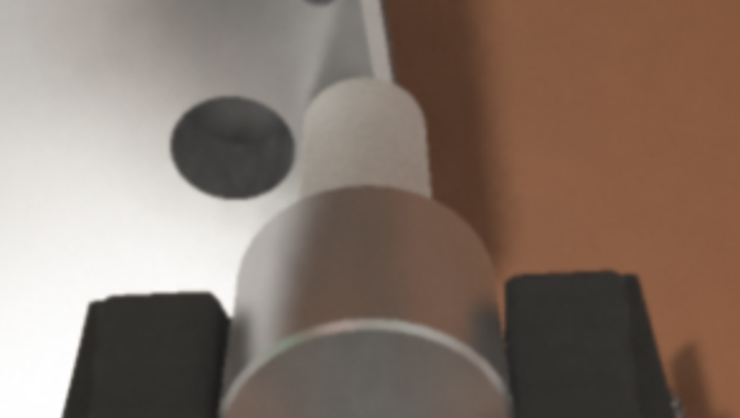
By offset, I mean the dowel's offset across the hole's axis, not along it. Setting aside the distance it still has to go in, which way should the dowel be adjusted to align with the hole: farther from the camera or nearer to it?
Farther
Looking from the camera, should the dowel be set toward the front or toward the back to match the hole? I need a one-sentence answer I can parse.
It should be set toward the back.
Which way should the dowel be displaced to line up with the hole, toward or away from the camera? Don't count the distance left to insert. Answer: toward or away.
away
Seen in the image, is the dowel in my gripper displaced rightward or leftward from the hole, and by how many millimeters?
Rightward, 13.5 mm
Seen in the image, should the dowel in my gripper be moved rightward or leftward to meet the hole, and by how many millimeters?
Leftward, 13.5 mm
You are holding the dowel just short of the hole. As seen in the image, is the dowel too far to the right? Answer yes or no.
Yes
